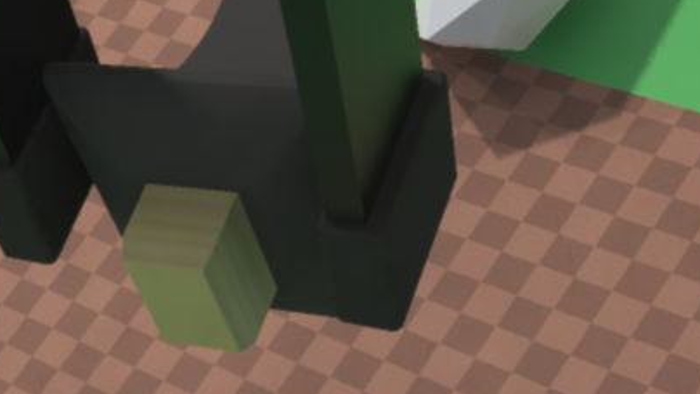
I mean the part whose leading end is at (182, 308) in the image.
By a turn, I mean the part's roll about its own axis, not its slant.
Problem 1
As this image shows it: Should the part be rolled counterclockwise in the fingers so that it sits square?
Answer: No

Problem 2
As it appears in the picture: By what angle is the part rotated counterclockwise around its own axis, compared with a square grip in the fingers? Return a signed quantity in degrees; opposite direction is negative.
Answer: 6

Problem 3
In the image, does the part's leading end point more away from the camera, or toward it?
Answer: Toward

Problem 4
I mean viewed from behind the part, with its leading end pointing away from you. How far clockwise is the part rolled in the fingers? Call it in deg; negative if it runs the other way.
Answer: 6
